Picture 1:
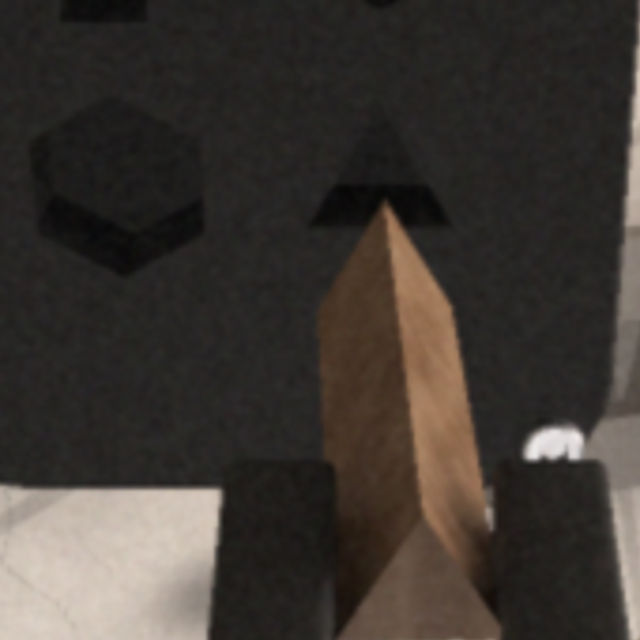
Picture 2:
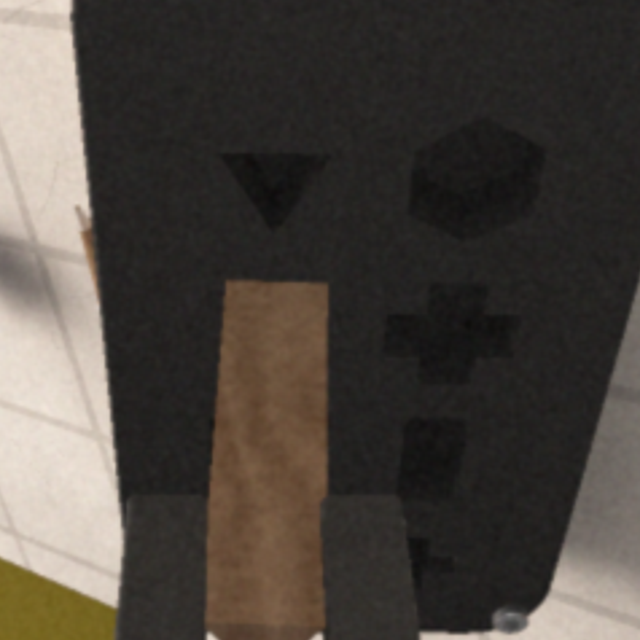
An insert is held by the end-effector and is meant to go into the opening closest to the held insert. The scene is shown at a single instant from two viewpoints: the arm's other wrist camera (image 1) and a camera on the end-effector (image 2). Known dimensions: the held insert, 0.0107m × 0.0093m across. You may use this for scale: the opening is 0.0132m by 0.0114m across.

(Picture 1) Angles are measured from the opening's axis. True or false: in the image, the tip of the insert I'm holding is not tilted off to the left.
False
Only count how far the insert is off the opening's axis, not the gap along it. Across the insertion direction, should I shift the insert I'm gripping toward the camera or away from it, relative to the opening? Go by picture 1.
I should shift it away from the camera.
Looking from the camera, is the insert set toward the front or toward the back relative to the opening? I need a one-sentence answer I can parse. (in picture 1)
It is set toward the front.
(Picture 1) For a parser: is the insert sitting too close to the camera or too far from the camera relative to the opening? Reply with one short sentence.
It is too close to the camera.
